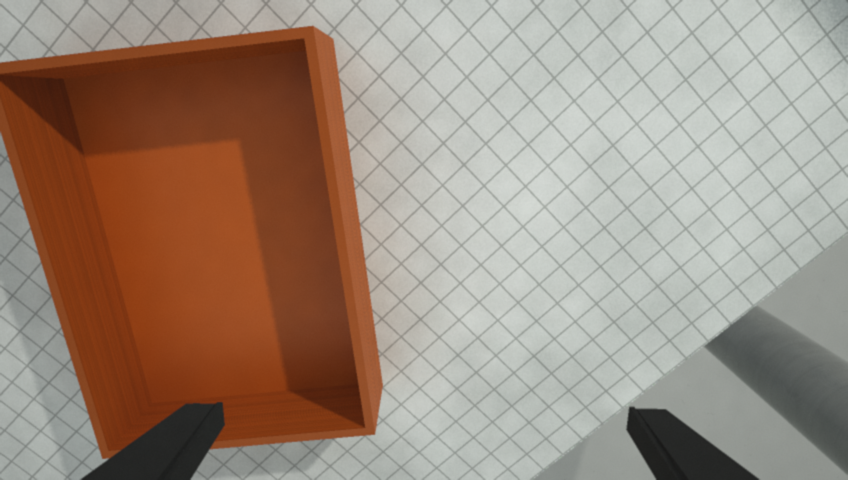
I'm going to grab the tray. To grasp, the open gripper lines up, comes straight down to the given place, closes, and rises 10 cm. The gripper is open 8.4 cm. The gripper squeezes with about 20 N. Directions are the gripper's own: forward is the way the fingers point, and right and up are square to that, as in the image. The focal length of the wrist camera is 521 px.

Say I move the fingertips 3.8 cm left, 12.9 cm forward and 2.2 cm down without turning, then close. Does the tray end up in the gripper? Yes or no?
Yes

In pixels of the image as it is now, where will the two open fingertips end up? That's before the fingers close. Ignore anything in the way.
[251, 292] and [434, 294]

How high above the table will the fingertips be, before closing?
2.5 cm

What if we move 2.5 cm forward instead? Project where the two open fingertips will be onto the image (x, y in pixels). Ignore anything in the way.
[260, 357] and [591, 360]

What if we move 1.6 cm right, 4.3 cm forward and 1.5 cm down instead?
[337, 374] and [621, 377]

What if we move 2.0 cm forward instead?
[254, 366] and [597, 370]
